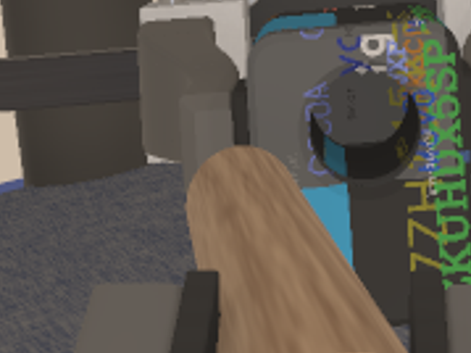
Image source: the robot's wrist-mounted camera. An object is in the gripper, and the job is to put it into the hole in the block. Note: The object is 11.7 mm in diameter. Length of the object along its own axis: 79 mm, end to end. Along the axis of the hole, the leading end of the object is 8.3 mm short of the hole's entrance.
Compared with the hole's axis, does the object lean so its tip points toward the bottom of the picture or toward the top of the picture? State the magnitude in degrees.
Down, 1°
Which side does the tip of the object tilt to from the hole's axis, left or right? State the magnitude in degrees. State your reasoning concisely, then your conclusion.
Tip at (240, 201)
50 mm back along its center line: (293, 329)
If it were straight, that would be at (202, 342)
The difference has a component of 91.4 px right
At about 13.86 px/mm, that's 91.4 / 13.86 = 6.6 mm
Its rear end leans asin(6.6 / 50) = 8° that way, so its tip points left
Answer: Left, 8°
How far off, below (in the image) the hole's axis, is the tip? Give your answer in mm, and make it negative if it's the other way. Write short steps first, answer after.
Tip at (240, 201), hole at (365, 129)
Gap along the axis ≈ 8.3 mm
Pushed straight in, it lands at (245, 186)
Its miss has a component of 56.1 px toward the bottom of the picture
Scale that way ≈ 9.32 px/mm
Offset = 56.1 / 9.32 = 6.0 mm
Answer: 6.0
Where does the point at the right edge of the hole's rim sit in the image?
(422, 129)
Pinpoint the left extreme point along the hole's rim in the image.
(308, 130)
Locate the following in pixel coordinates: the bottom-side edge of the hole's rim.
(365, 189)
